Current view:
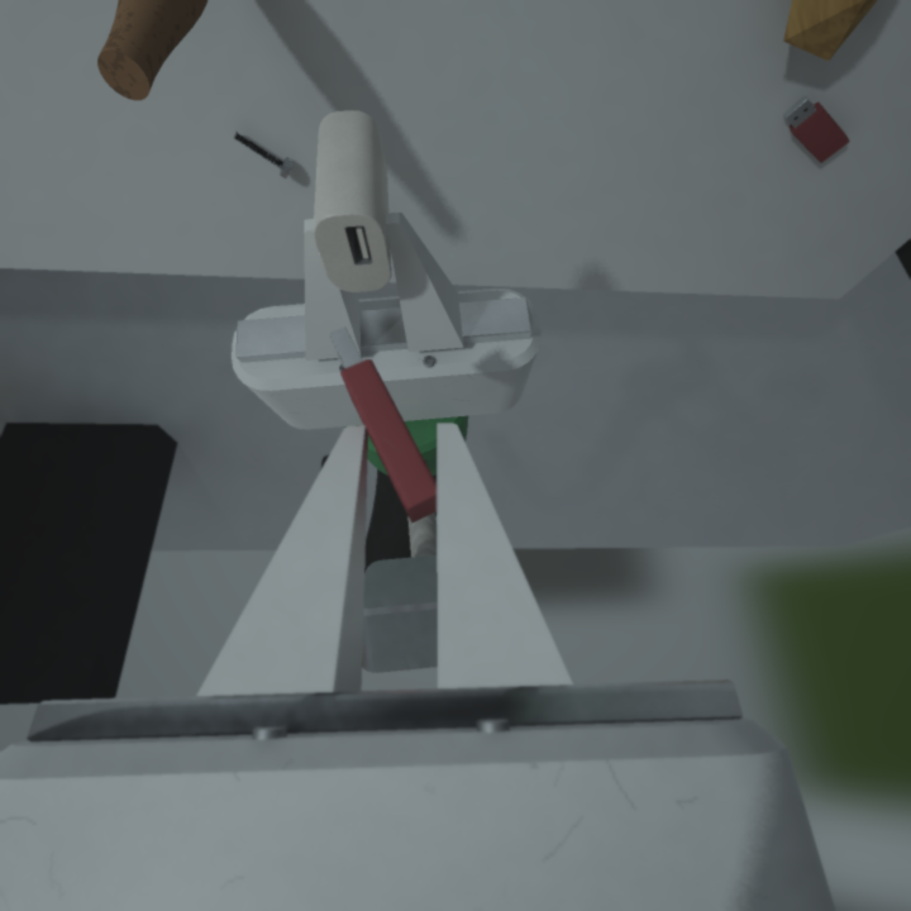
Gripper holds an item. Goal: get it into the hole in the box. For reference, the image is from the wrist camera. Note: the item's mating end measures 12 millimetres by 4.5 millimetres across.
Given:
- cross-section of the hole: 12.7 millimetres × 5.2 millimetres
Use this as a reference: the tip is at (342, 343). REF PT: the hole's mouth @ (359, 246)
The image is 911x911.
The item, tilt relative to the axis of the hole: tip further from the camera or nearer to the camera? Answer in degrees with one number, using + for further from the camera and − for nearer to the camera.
-1

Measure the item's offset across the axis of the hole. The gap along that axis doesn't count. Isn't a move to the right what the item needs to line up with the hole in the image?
Yes

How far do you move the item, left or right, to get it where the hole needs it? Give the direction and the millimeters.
4 mm right

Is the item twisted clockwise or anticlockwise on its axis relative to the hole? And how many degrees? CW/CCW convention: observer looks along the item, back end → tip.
1 deg clockwise

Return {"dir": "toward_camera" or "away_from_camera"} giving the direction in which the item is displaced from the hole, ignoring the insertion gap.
{"dir": "away_from_camera"}

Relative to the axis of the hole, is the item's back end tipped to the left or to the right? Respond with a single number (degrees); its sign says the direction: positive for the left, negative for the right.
-23
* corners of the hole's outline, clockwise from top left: (344, 227), (364, 225), (373, 263), (354, 265)
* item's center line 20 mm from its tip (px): (373, 405)
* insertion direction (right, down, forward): [-0.09, -0.91, 0.41]
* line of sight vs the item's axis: 55 deg
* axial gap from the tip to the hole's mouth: 28 mm
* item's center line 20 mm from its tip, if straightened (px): (341, 410)
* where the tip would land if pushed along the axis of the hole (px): (343, 263)
